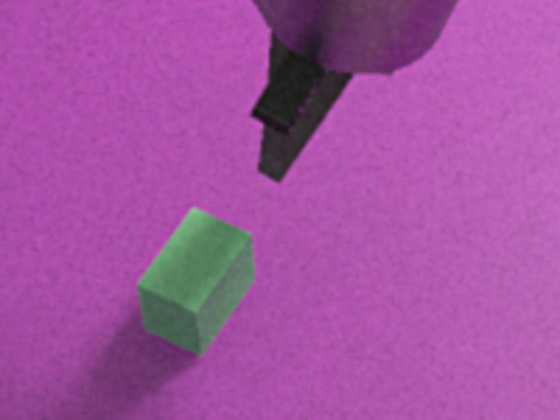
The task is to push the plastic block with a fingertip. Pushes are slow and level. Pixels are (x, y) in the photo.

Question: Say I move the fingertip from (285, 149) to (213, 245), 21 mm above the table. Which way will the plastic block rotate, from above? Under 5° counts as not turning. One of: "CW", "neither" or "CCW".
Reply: neither
